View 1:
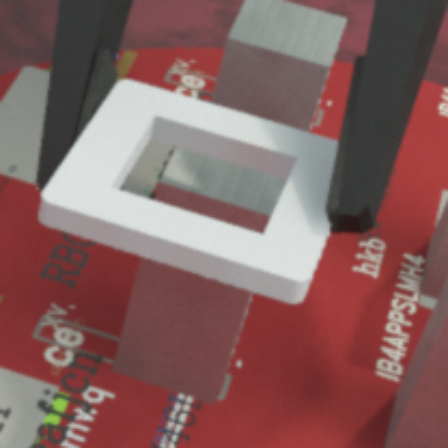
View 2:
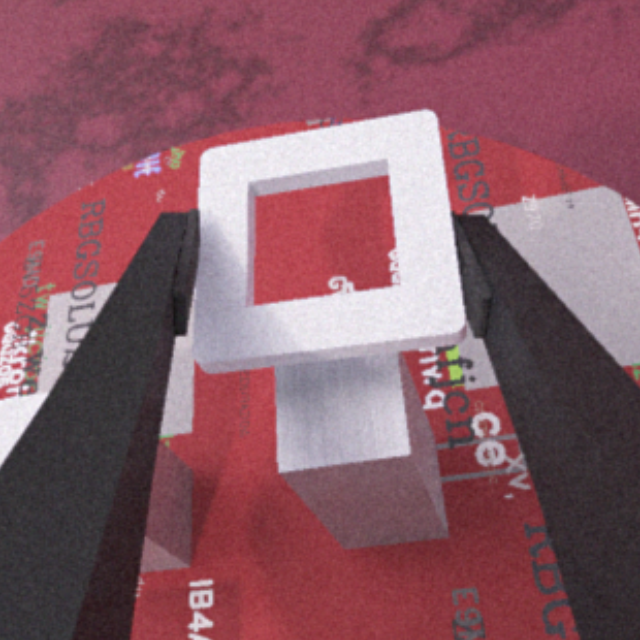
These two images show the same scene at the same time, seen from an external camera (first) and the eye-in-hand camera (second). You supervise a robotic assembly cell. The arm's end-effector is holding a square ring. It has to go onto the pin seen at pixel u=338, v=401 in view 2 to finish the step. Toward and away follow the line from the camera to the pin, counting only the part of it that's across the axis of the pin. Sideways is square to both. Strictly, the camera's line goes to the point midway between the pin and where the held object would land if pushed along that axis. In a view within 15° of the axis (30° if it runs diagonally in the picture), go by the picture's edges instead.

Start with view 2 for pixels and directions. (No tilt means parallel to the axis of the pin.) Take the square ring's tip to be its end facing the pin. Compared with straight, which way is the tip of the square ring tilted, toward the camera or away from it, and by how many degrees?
Away from the camera, 3°
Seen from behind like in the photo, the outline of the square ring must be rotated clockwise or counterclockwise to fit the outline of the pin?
counterclockwise
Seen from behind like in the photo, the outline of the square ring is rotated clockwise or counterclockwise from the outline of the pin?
clockwise
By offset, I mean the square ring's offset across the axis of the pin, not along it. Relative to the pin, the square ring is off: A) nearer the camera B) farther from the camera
B
